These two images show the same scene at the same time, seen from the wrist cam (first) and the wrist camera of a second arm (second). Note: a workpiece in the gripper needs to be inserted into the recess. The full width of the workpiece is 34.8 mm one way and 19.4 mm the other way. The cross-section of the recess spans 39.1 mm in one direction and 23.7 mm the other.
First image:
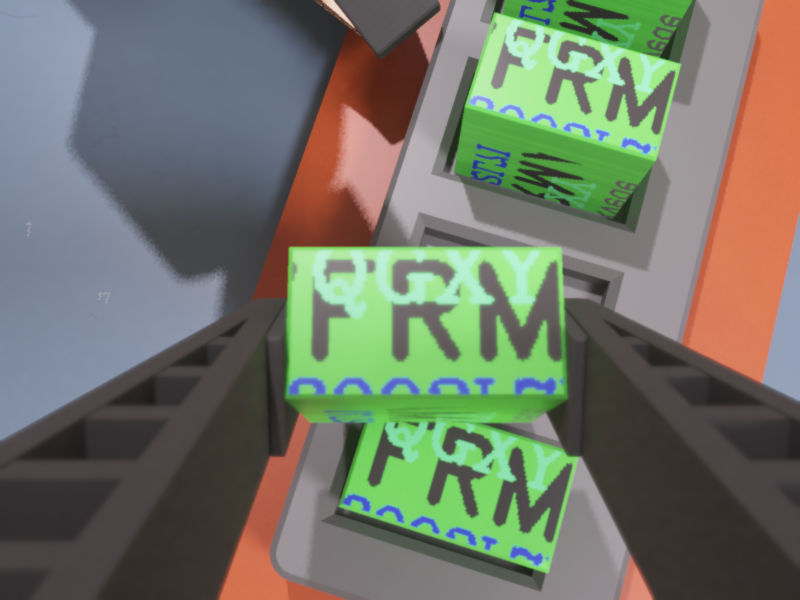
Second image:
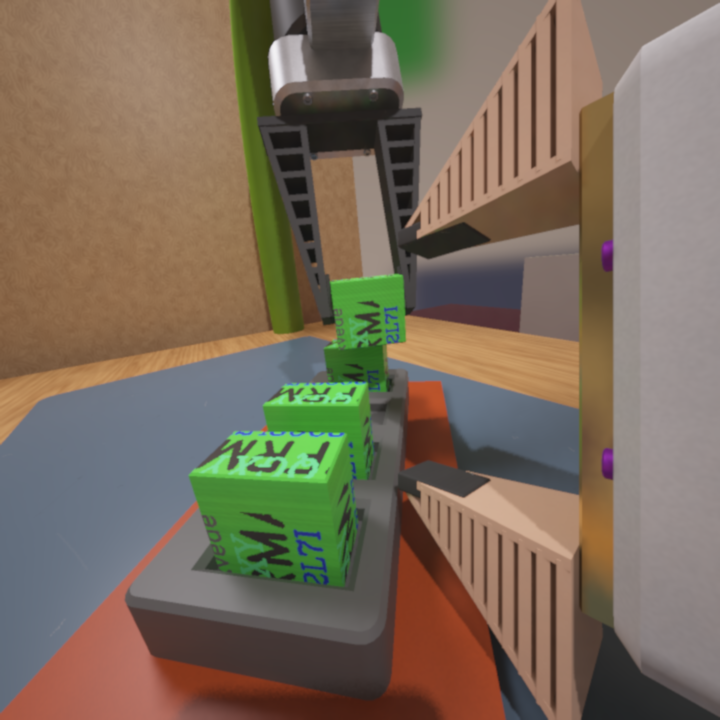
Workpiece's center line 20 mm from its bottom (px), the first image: (423, 340)
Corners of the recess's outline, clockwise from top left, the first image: (425, 223), (612, 278), (582, 391), (390, 333)

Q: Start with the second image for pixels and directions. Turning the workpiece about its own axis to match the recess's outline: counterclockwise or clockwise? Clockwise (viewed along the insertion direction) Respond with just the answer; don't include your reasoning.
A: Clockwise
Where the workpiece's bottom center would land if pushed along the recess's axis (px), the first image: (416, 386)

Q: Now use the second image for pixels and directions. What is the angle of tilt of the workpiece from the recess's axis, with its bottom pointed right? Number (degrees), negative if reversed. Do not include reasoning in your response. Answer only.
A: 0.0
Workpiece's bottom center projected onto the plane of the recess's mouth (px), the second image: (374, 393)

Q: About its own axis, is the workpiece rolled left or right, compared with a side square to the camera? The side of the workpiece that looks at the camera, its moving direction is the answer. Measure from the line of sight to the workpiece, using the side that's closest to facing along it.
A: Right
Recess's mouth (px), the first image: (502, 305)
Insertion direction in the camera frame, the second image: [0.10, 0.95, 0.30]
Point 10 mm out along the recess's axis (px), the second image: (344, 392)
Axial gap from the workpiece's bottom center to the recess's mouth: 30 mm
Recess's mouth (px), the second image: (347, 410)
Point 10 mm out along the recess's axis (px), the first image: (508, 294)
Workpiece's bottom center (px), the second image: (370, 342)
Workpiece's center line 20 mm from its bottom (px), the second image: (366, 305)

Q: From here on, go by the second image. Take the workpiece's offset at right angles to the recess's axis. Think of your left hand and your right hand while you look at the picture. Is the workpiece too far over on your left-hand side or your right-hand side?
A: It's too far over on the right-hand side.

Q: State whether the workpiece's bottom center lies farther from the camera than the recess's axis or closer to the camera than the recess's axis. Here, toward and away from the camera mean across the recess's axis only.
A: Farther

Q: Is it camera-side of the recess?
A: No.
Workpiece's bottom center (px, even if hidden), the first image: (419, 362)

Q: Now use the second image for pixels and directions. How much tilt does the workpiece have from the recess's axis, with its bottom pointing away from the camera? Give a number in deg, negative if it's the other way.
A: 0.0
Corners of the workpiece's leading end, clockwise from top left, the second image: (338, 342), (396, 334), (405, 342), (340, 350)
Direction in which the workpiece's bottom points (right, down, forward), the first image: [0.00, 0.22, 0.97]
